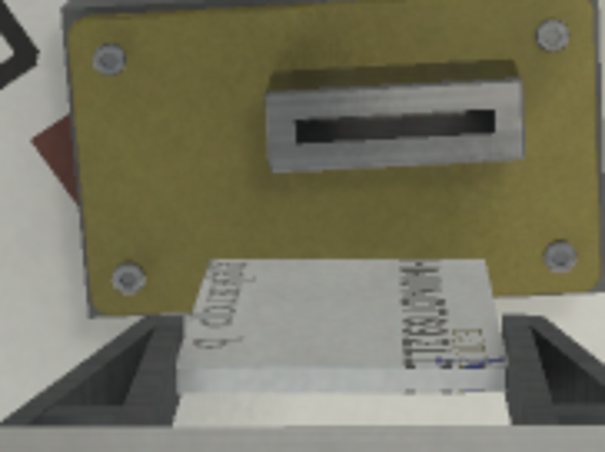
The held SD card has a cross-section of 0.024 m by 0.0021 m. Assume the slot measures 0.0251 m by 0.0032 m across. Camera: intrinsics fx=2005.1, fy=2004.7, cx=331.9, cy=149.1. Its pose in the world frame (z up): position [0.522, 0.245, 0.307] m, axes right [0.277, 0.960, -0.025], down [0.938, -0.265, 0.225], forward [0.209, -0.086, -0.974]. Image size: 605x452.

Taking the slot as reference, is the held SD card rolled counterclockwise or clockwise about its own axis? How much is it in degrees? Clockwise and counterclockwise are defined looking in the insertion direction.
clockwise, 3 degrees
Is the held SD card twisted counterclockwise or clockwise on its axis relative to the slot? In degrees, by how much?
clockwise, 3 degrees
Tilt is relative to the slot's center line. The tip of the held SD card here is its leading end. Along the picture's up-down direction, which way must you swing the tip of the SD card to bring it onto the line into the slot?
Upward
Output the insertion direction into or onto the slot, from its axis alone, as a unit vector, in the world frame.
[0.00, 0.00, -1.00]
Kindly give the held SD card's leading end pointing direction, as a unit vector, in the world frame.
[0.04, -0.02, -1.00]
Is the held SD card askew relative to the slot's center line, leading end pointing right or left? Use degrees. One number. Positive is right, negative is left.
0
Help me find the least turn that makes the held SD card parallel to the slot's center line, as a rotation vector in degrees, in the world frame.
[1, 2, 0]
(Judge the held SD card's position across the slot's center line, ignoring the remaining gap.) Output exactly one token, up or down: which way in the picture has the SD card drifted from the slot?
up
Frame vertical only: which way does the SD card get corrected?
Toward the bottom
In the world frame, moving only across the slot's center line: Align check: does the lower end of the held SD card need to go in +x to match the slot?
yes
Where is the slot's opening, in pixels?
x=395, y=126
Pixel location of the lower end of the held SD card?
x=347, y=270
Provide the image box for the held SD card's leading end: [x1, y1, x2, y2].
[210, 258, 484, 282]
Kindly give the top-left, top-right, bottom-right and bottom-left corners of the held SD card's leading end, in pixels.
x=210, y=259, x=484, y=258, x=484, y=281, x=210, y=282
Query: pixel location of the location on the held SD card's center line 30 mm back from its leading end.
x=342, y=371
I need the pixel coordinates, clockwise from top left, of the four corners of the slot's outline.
x=294, y=119, x=494, y=108, x=495, y=133, x=296, y=144
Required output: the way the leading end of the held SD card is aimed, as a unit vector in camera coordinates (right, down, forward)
[0.02, -0.19, 0.98]
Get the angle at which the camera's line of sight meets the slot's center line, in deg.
12 degrees
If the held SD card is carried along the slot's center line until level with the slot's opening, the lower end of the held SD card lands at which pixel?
x=358, y=95
